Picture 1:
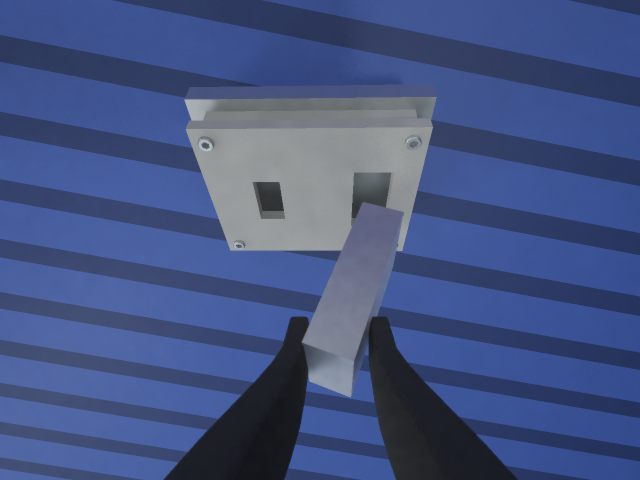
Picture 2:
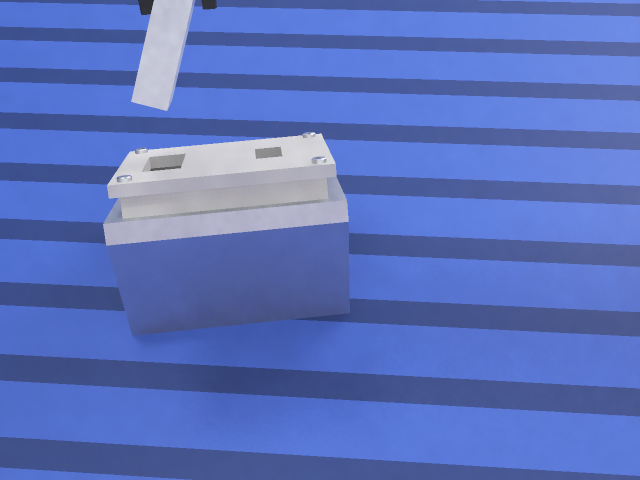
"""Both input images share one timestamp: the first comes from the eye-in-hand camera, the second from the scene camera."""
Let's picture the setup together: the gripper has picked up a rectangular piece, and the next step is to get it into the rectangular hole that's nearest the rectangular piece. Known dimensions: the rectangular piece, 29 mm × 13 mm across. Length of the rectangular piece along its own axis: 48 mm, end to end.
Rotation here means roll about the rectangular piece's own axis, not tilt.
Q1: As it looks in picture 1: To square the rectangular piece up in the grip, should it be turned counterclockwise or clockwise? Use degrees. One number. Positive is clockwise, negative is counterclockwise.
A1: 0
